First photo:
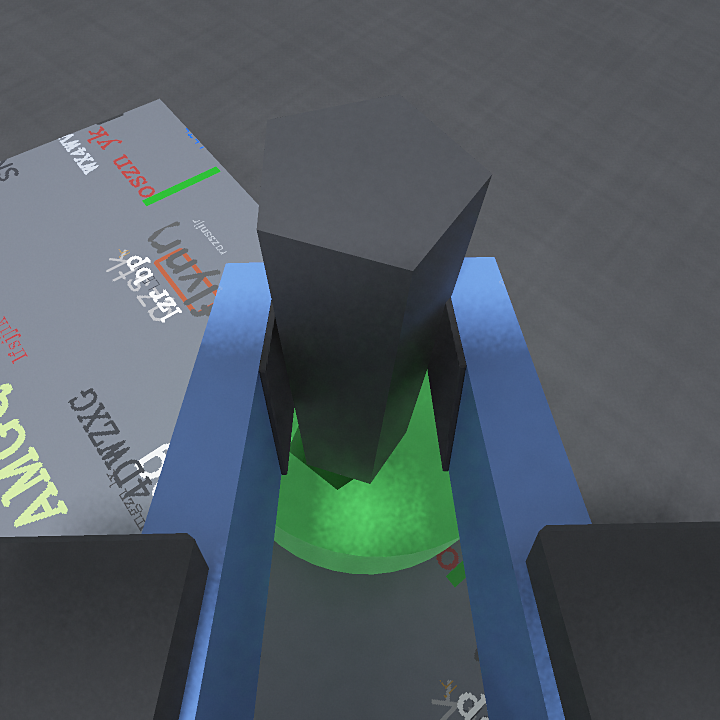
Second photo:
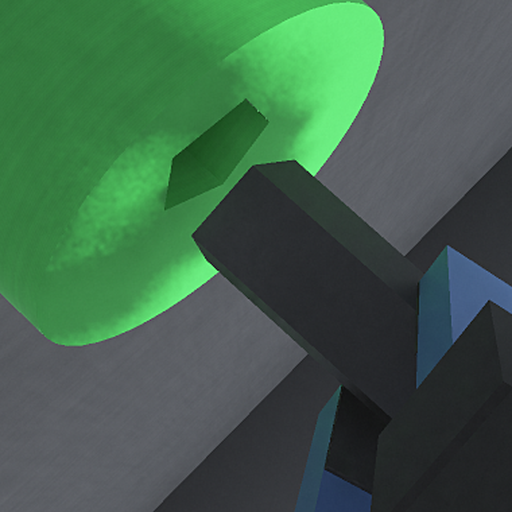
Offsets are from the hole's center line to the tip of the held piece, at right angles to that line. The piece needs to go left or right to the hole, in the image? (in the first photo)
Left

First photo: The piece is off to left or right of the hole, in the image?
Right

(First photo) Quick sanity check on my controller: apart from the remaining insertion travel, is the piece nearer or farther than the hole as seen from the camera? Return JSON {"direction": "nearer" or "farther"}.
{"direction": "nearer"}

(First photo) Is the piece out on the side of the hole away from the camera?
No

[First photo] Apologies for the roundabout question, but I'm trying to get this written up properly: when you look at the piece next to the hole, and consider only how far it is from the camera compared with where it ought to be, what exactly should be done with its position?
Move it farther from the camera

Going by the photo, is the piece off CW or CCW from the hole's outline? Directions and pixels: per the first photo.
It's off 20.6° CCW.

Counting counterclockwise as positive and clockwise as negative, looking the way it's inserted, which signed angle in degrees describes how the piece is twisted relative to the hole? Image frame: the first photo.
20.6°

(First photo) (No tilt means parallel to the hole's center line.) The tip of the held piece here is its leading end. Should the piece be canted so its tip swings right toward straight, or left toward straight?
Left

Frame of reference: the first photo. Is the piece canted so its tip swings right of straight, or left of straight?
Right
